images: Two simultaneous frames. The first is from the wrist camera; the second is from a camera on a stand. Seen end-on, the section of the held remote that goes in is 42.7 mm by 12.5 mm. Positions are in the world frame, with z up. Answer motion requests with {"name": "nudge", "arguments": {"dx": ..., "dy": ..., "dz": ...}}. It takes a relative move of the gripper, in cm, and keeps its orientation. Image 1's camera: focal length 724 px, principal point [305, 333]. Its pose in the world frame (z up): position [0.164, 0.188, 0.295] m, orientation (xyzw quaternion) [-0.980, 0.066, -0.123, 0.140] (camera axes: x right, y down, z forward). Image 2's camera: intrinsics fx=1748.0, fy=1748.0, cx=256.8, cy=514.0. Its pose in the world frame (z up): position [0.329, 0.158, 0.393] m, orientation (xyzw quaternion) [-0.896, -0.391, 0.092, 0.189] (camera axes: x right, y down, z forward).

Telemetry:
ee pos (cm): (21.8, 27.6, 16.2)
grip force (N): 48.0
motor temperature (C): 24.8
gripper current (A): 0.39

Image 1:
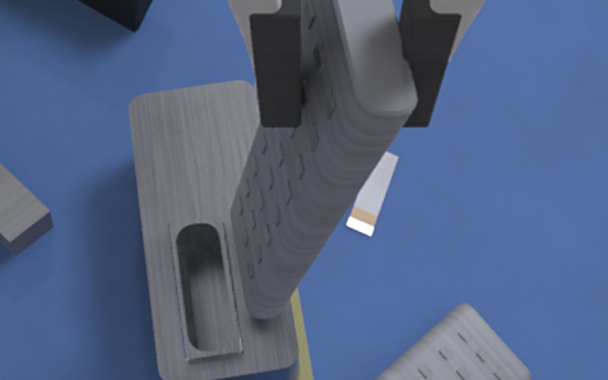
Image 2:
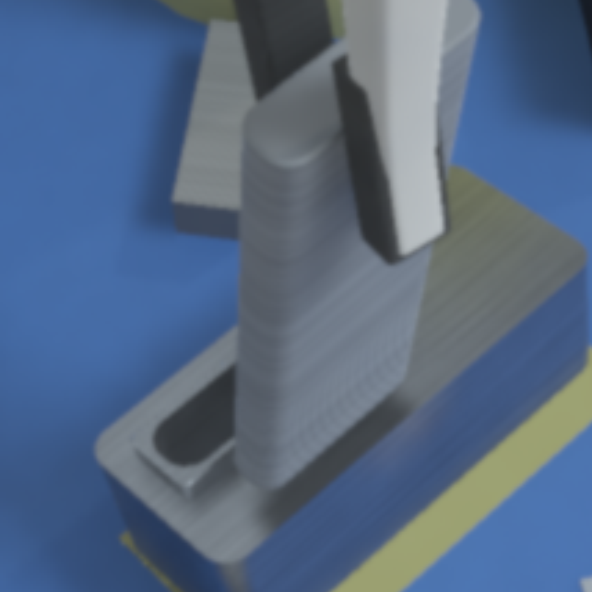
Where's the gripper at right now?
(21.8, 27.6, 16.2)
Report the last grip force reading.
48.0 N
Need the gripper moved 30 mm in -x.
{"name": "nudge", "arguments": {"dx": -3.0, "dy": 0.0, "dz": 0.0}}
